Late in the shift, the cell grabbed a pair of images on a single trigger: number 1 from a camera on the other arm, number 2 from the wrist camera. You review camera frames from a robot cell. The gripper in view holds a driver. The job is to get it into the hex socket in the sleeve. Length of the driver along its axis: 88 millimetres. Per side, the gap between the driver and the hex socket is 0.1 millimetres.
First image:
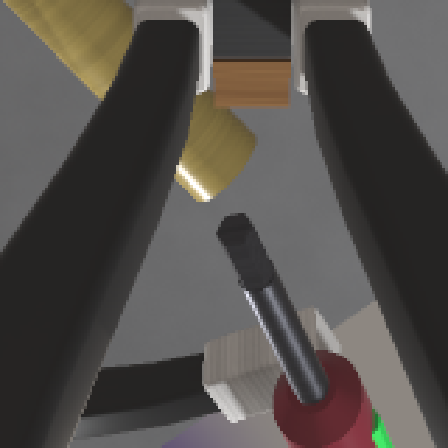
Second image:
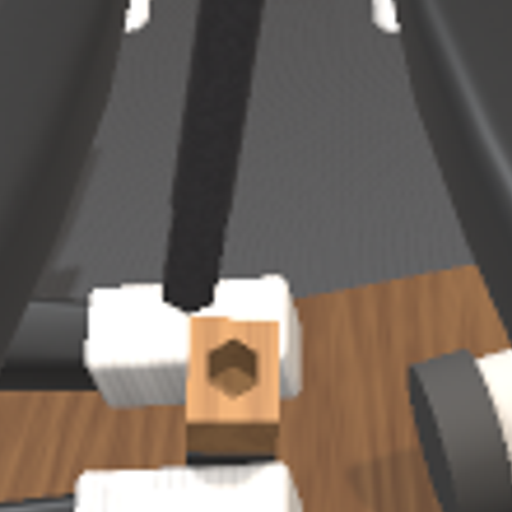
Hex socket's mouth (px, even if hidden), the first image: [251, 82]
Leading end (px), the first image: [233, 228]
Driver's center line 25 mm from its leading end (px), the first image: [287, 337]
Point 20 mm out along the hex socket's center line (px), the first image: [251, 202]
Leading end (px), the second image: [187, 292]
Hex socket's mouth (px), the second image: [233, 368]
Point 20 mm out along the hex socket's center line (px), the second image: [236, 265]
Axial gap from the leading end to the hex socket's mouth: 19.9 mm
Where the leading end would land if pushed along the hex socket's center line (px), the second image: [188, 394]
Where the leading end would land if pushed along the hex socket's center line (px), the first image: [232, 106]
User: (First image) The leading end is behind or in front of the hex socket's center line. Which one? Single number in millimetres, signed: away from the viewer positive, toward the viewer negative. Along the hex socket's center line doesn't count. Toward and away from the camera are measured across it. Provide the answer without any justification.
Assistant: -3.9
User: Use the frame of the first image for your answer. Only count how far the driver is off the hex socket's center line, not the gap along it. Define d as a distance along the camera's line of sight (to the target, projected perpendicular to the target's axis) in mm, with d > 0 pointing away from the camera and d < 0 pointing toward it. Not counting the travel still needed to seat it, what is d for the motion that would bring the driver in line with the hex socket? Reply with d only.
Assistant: 3.9
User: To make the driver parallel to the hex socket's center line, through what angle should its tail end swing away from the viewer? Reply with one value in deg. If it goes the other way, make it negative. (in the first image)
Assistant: -6
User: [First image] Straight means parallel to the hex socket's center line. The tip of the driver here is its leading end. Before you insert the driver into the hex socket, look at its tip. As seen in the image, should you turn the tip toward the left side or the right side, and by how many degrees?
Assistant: The right side, 17 degrees
